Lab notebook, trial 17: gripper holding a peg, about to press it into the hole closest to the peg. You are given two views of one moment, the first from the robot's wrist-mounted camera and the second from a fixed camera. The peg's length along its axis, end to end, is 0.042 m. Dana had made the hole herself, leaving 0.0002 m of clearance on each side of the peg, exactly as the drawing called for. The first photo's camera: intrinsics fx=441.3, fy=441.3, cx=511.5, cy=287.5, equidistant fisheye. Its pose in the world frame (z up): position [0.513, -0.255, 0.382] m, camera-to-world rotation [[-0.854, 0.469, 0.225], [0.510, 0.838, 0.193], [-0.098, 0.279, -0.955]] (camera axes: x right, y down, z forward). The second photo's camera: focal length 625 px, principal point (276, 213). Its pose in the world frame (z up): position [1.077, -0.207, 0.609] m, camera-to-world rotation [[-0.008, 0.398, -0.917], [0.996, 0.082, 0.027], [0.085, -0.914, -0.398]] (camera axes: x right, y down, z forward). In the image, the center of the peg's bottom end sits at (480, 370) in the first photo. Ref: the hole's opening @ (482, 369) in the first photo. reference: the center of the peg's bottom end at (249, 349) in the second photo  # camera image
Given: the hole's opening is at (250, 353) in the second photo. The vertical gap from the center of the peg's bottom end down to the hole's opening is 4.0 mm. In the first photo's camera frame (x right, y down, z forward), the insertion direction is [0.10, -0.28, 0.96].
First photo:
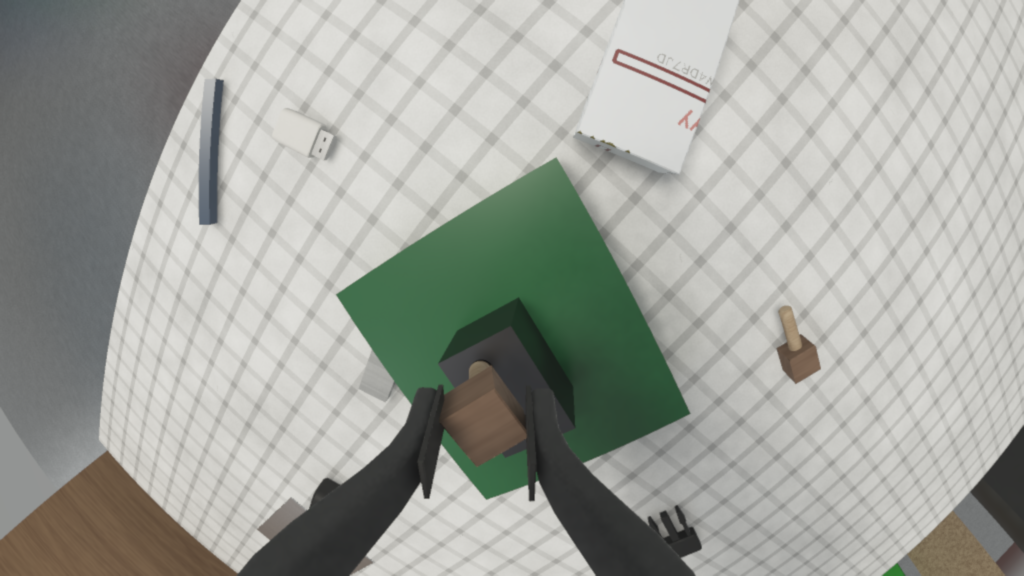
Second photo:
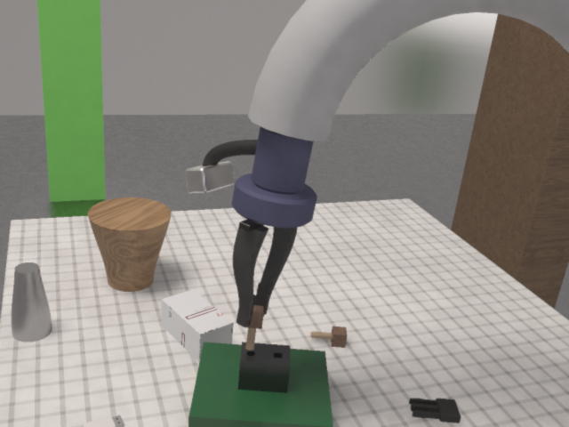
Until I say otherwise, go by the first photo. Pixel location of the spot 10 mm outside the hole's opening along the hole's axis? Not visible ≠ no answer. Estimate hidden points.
(477, 382)
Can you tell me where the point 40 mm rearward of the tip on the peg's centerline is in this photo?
(485, 426)
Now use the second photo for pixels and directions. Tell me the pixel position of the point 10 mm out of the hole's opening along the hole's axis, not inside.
(251, 344)
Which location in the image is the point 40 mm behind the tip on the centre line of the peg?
(254, 310)
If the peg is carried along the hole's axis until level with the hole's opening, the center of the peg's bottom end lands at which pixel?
(249, 352)
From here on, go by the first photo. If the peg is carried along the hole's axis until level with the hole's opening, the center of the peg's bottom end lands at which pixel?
(481, 365)
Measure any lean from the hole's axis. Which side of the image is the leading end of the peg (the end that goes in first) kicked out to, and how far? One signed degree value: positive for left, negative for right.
9°
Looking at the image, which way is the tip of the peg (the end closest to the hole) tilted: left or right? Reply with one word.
left
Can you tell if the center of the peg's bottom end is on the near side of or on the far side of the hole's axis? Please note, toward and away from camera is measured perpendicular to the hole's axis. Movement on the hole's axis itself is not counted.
Near side
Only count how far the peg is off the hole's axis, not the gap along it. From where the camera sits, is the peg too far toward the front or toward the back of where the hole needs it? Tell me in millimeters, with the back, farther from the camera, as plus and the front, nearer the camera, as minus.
-1.5 mm
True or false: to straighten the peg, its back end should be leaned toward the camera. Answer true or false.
false
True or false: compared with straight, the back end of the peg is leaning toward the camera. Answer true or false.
true
